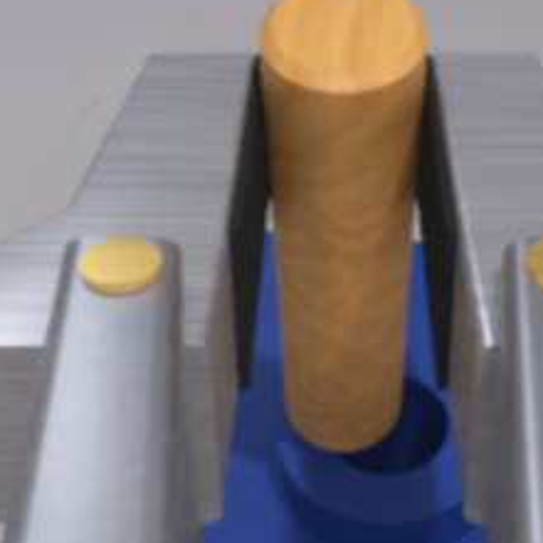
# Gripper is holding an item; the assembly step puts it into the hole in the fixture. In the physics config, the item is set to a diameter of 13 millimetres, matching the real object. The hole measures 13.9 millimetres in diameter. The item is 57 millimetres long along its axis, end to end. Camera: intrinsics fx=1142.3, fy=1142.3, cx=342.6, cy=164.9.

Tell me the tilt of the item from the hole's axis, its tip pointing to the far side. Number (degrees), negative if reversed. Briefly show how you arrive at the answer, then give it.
If it were straight, the item would be seen about 38° from end-on
It's seen about 30° from end-on
Its tail end leans 38 - 30 = 8° to the near side, so its tip points to the far side
Final answer: 8
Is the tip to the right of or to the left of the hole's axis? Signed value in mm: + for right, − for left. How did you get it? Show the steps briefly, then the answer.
Tip at (343, 403), hole at (387, 423)
Gap along the axis ≈ 1.9 mm
Pushed straight in, it lands at (344, 413)
Its miss has a component of 42.9 px left
Scale that way ≈ 8.79 px/mm
Offset = 42.9 / 8.79 = 4.9 mm
Final answer: -4.9
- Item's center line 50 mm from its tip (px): (343, 87)
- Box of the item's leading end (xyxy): [294, 361, 391, 447]
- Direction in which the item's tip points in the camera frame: [0.00, 0.66, 0.75]
